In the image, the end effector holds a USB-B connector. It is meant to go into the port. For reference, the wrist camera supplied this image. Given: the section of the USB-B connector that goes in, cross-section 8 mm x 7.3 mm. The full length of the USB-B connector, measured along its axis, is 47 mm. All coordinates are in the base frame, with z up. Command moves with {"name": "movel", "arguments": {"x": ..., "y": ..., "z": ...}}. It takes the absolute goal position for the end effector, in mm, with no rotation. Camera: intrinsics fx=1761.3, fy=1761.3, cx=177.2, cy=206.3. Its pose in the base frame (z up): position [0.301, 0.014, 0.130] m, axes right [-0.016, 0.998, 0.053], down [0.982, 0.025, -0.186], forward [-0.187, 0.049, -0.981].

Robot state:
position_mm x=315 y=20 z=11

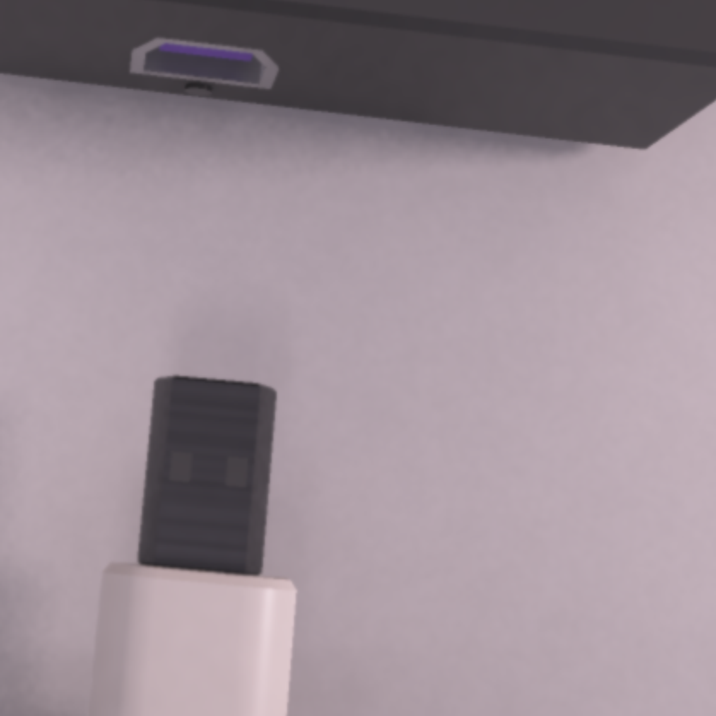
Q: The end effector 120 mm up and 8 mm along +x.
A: {"name": "movel", "arguments": {"x": 323, "y": 20, "z": 131}}

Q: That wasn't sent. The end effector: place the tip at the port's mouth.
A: {"name": "movel", "arguments": {"x": 293, "y": 19, "z": 8}}
